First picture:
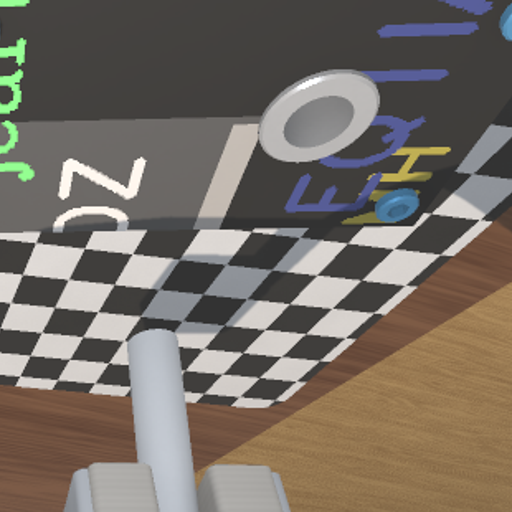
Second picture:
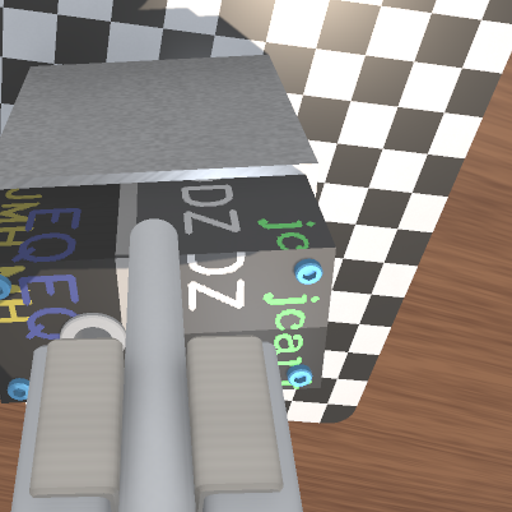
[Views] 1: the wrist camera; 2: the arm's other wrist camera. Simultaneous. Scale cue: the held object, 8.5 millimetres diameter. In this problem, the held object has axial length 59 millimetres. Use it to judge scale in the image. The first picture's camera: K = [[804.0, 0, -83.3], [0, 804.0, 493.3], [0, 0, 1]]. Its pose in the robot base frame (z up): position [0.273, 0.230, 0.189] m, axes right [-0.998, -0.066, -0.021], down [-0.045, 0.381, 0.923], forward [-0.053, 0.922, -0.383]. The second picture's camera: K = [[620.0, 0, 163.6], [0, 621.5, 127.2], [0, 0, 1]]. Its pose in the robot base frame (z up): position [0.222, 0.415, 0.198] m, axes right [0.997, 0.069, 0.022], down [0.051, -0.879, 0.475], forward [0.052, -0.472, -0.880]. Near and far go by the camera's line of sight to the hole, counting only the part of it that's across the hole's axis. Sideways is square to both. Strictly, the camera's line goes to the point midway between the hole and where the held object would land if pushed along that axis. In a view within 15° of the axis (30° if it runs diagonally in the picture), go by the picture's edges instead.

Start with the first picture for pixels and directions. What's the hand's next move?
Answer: Shift the held object 28 mm right and 28 mm to the near side. Then push it straight in.
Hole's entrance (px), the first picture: (318, 122)
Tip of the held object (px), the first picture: (152, 342)
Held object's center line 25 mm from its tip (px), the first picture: (166, 475)
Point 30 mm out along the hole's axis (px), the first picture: (360, 307)
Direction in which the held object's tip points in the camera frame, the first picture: [0.02, -0.92, 0.38]
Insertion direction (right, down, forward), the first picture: [0.02, -0.92, 0.38]
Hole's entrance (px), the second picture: (93, 341)
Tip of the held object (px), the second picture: (153, 238)
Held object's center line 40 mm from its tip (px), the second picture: (156, 448)
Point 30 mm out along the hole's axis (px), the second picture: (80, 472)
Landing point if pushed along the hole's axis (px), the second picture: (153, 202)
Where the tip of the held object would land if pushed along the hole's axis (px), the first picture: (146, 290)
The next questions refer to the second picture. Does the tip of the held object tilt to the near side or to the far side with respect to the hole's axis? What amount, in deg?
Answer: 0°
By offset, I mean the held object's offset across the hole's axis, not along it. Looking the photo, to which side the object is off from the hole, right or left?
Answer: Right
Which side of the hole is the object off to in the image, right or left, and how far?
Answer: Right, 11 mm
